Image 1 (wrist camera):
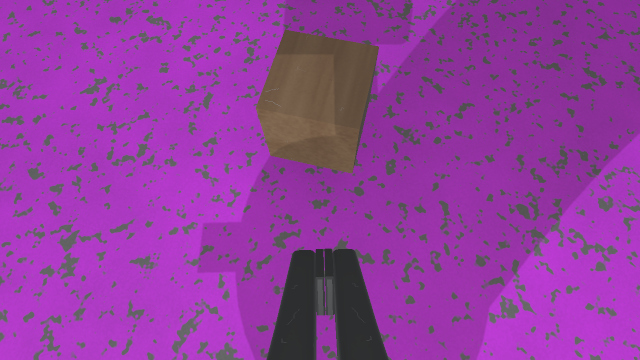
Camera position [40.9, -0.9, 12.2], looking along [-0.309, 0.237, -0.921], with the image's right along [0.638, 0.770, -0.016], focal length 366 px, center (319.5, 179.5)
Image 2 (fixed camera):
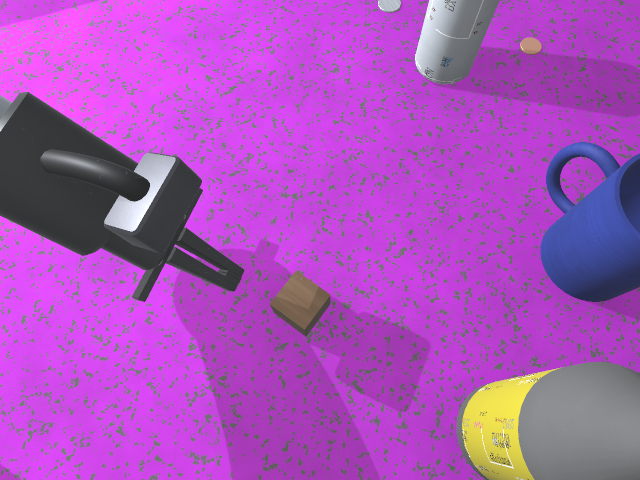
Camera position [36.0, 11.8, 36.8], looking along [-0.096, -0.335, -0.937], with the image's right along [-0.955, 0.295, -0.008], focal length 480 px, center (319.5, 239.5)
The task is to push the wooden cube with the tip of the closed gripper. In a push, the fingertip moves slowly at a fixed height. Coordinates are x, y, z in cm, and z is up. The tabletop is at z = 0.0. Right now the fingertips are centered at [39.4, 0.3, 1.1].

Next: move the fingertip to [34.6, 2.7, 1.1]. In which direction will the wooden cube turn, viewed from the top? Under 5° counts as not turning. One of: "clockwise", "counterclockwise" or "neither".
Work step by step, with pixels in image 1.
The push goes from [324, 266] to [290, 115].
In image 1, it goes mostly up.
The center of mass is at [320, 105]. Projected to the push's height, it's at [320, 112].
The push's line passes left of the center of mass.
Pushing up, left of the center of mass, turns it clockwise.
Answer: clockwise

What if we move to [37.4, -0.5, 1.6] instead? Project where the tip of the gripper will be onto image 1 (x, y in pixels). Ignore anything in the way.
[261, 225]

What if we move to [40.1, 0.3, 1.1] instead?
[338, 283]
